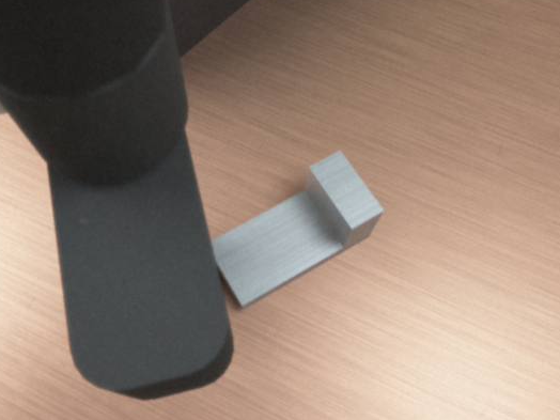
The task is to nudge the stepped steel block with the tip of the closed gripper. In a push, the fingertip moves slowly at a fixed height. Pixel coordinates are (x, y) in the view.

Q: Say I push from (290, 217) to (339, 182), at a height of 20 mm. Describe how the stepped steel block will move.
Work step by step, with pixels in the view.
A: In the view, it goes mostly right.
The center of mass is at (308, 225). Projected to the push's height, it's at (310, 218).
The push's line passes above the center of mass.
Pushing right, above the center of mass, turns it clockwise.
Answer: It slides, and turns clockwise by about 15° (seen from above).
